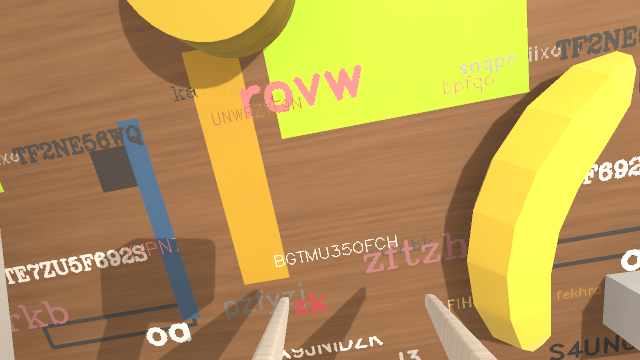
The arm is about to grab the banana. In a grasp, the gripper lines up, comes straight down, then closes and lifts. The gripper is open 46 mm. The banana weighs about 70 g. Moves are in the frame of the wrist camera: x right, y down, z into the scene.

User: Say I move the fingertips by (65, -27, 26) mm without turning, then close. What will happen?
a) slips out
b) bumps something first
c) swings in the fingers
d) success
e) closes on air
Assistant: d
